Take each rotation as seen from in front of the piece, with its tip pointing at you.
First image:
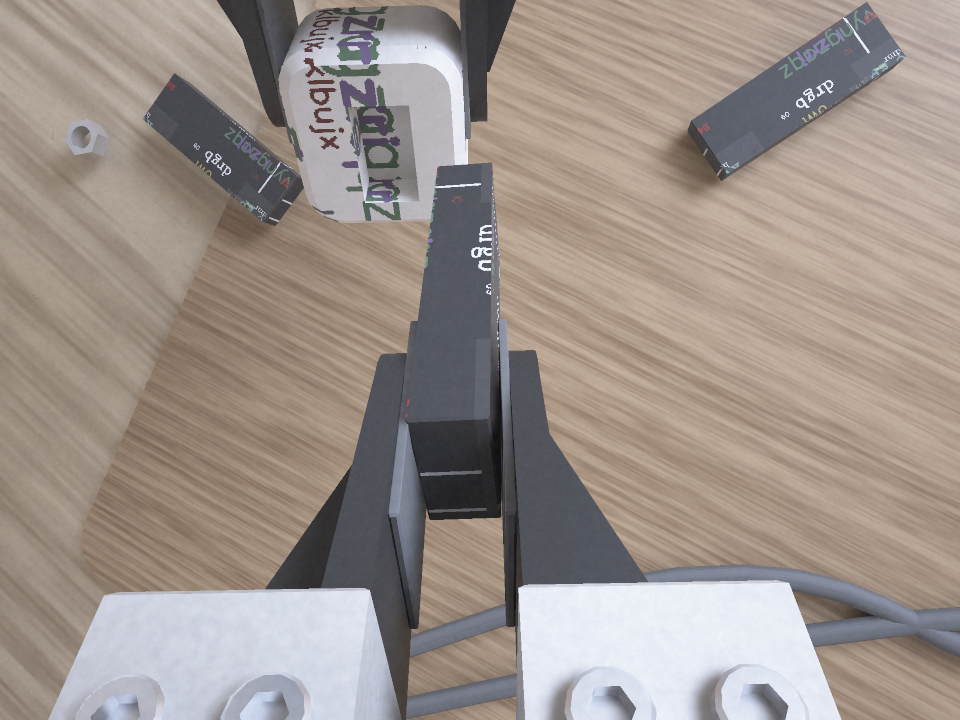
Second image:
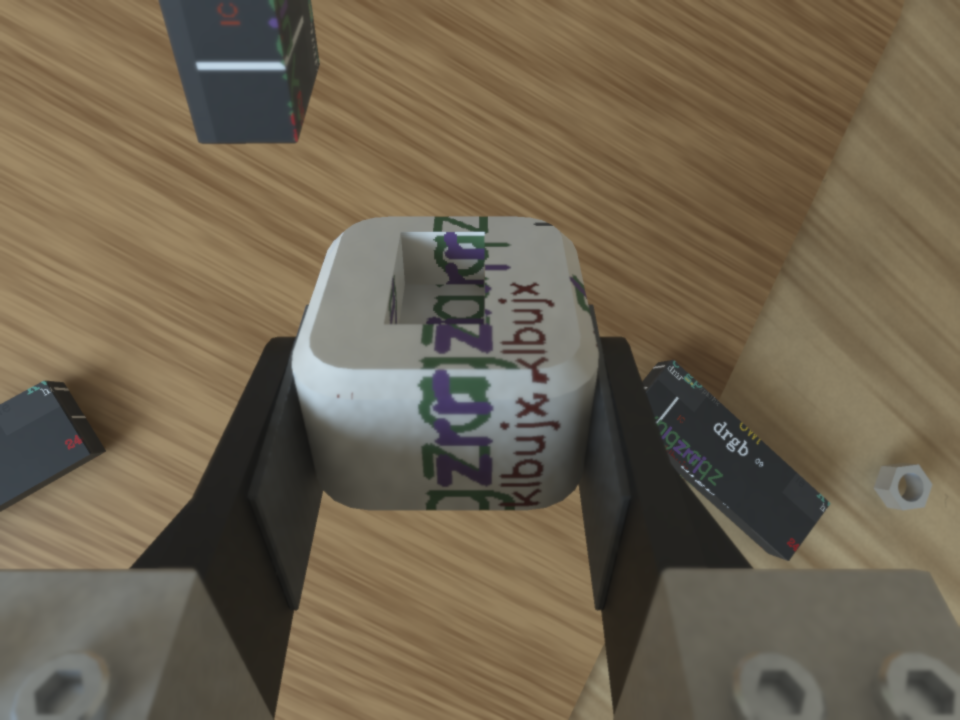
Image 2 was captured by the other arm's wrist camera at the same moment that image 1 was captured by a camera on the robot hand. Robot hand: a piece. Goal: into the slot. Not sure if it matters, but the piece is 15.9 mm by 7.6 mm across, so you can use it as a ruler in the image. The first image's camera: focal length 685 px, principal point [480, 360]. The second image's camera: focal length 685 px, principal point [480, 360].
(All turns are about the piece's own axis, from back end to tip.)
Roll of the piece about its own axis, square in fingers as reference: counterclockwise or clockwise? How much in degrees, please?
3° clockwise
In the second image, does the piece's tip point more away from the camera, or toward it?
Away
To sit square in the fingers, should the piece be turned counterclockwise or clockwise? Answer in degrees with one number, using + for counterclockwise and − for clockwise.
3
